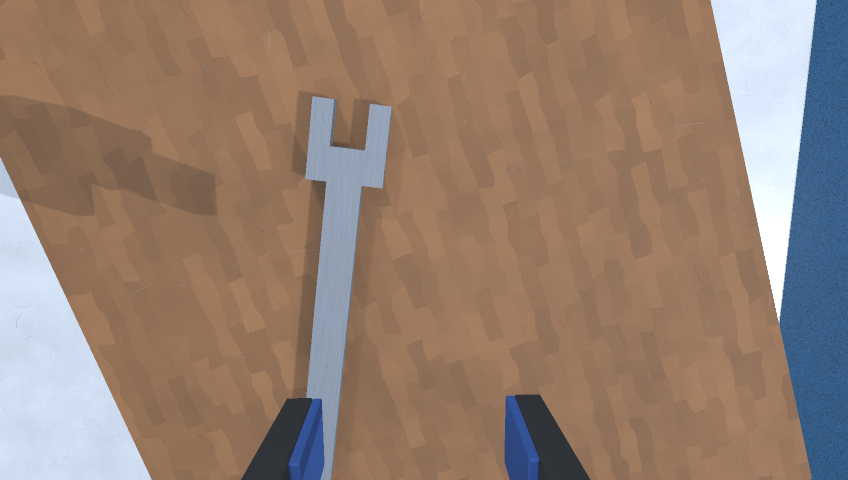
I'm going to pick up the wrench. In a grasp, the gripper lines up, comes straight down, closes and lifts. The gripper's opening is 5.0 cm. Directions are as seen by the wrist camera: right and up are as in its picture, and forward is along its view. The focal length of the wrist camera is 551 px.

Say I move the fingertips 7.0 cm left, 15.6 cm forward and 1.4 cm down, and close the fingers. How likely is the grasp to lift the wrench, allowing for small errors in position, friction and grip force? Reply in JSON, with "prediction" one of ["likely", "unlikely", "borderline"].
{"prediction": "unlikely"}

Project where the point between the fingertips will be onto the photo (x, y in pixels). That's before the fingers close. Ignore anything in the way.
[293, 358]

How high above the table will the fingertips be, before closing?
0.6 cm
